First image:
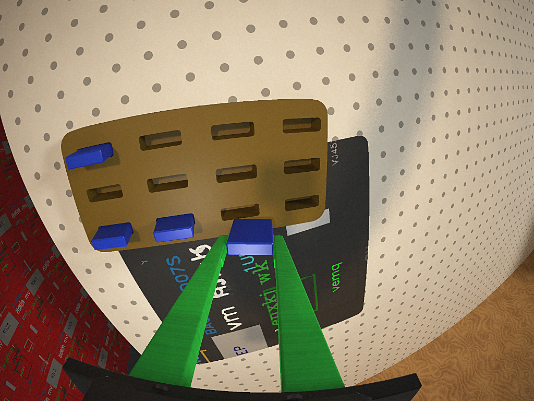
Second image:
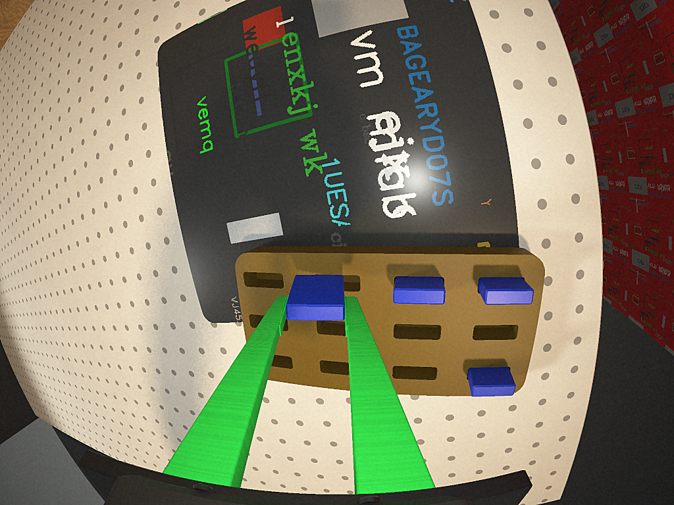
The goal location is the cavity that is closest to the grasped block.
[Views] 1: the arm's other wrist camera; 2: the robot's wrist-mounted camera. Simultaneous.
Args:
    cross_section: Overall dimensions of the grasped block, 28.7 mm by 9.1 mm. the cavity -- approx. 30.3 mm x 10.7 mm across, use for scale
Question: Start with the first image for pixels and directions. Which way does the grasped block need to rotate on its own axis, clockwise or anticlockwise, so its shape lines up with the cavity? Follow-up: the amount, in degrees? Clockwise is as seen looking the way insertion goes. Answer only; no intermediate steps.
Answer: anticlockwise, 3°
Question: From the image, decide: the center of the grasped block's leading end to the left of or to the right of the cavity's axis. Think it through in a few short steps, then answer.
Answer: Leading end at (252, 224), cavity at (240, 212)
Gap along the axis ≈ 12.7 mm
Pushed straight in, it lands at (249, 216)
Its miss has a component of 7.4 px to the right
Scale that way ≈ 1.27 px/mm
Offset = 7.4 / 1.27 = 5.8 mm
=> right
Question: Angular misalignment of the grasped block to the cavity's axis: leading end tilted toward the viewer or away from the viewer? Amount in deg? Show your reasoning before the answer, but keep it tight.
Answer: Leading end at (252, 224)
30 mm back along its center line: (250, 242)
If it were straight, that would be at (261, 245)
The difference has a component of 5.9 px toward the viewer
At about 1.27 px/mm, that's 5.9 / 1.27 = 4.6 mm
Its back end leans asin(4.6 / 30) = 9° that way, so its leading end points away from the viewer
=> away, 9°
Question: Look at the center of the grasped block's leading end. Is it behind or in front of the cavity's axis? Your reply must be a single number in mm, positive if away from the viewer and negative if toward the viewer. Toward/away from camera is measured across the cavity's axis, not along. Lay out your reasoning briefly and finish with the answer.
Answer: The first image: leading end at (252, 224), cavity at (240, 212)
The second image: leading end at (319, 281), cavity at (336, 283)
Let g be the gap along the axis, d the offset away from the first image's camera, and s the offset to the right in the first image
s ≈ 5.8 mm
In the first image it looks 11.3 mm out along the axis: 0.46 g + 0.89 d - 0.03 s = 11.3
In the second image it looks 5.5 mm out along the axis: 0.39 g - 0.57 d + 0.72 s = 5.5
Solving: g = 12.7 mm, d = 6.3 mm
=> 6.3
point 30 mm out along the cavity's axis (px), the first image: (247, 231)
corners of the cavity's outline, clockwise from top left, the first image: (220, 208), (258, 203), (259, 215), (222, 221)
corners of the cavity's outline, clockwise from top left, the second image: (312, 274), (360, 275), (360, 291), (314, 290)
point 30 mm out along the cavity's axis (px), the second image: (323, 300)
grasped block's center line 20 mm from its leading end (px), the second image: (317, 296)
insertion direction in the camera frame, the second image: [0.24, -0.22, 0.95]
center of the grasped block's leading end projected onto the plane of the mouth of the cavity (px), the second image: (325, 275)
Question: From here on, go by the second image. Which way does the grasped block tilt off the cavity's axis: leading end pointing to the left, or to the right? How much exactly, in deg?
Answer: left, 14°
